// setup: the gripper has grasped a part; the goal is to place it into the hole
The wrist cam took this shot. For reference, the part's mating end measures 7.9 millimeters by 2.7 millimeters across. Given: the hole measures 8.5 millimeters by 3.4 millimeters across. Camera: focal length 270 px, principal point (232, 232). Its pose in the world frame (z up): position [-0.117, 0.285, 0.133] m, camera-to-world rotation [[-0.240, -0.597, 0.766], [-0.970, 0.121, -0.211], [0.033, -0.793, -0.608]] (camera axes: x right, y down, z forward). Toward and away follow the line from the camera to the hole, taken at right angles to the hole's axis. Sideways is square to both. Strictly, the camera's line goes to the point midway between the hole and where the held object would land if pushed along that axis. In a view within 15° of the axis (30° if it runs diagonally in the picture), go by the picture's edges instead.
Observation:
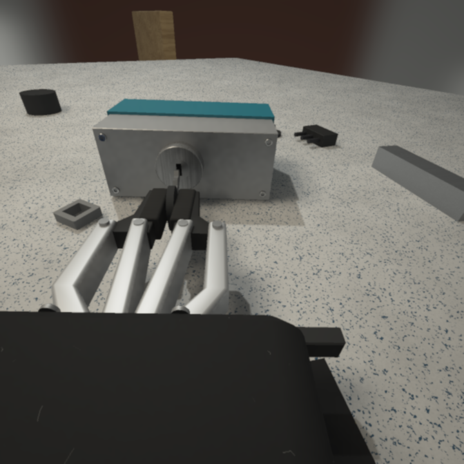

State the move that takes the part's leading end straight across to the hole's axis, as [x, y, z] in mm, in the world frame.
[-0.1, -0.3, -0.9]
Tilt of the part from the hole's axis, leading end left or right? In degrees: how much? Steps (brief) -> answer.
Leading end at (177, 171)
30 mm back along its center line: (173, 201)
If it were straight, that would be at (168, 195)
The difference has a component of 6.8 px right
At about 1.88 px/mm, that's 6.8 / 1.88 = 3.6 mm
Its tail end leans asin(3.6 / 30) = 7° that way, so its leading end points left
Answer: left, 7°
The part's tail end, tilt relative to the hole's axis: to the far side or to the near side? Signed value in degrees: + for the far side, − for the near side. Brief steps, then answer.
If it were straight, the part would be seen about 27° from end-on
It's seen about 33° from end-on
Its tail end leans 33 - 27 = 6° to the far side, so its leading end points to the near side
Answer: +6
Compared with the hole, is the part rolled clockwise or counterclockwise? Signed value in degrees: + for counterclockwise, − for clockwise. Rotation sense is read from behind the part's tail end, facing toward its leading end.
0
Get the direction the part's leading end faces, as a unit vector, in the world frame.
[0.98, -0.16, 0.13]
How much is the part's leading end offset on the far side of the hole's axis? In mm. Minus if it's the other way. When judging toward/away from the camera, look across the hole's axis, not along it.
-0.7
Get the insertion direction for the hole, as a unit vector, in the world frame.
[0.97, -0.23, 0.00]
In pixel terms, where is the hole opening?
(179, 169)
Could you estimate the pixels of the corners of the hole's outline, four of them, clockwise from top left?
(175, 163), (181, 163), (182, 175), (176, 175)
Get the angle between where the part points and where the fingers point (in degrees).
9°
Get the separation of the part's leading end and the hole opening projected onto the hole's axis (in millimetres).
4.2 mm
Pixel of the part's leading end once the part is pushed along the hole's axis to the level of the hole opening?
(178, 168)
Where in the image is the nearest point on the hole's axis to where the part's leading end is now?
(178, 172)
